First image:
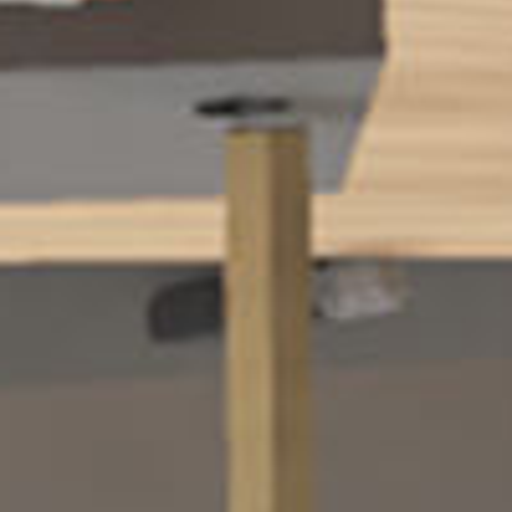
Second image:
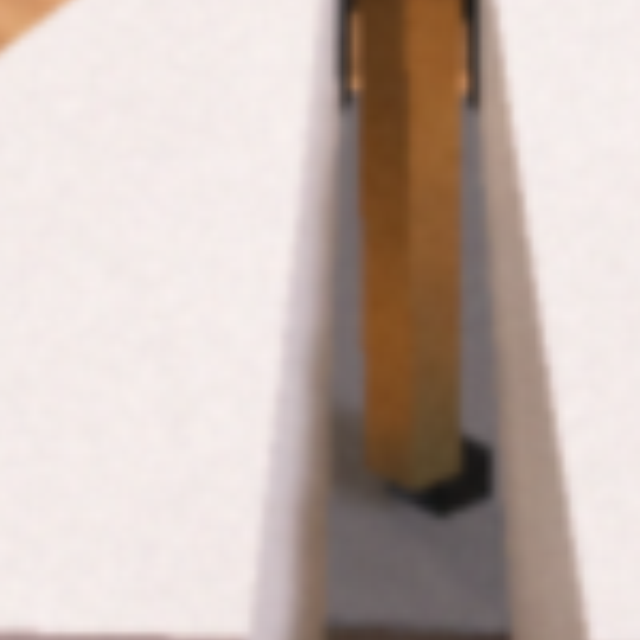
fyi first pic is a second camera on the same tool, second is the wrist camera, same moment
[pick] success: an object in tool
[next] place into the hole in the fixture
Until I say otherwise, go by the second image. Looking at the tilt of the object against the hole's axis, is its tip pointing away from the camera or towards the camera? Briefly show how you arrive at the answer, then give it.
If it were straight, the object would be seen about 39° from end-on
It's seen about 47° from end-on
Its rear end leans 47 - 39 = 8° away from the camera, so its tip points towards the camera
So: Towards
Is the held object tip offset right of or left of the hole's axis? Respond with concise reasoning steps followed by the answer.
Tip at (413, 456), hole at (440, 470)
Gap along the axis ≈ 1.7 mm
Pushed straight in, it lands at (413, 472)
Its miss has a component of 27.3 px left
Scale that way ≈ 14.37 px/mm
Offset = 27.3 / 14.37 = 1.9 mm
So: Left
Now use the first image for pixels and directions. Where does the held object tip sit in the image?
(267, 127)
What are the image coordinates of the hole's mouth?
(241, 107)
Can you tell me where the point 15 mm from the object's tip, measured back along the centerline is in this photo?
(269, 324)
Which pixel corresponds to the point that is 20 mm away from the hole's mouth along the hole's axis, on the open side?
(246, 368)
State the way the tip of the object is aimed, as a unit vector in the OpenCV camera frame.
[-0.03, -0.99, -0.14]
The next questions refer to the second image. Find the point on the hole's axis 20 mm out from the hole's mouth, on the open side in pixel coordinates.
(438, 269)
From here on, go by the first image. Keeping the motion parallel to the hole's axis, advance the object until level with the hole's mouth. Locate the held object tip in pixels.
(266, 106)
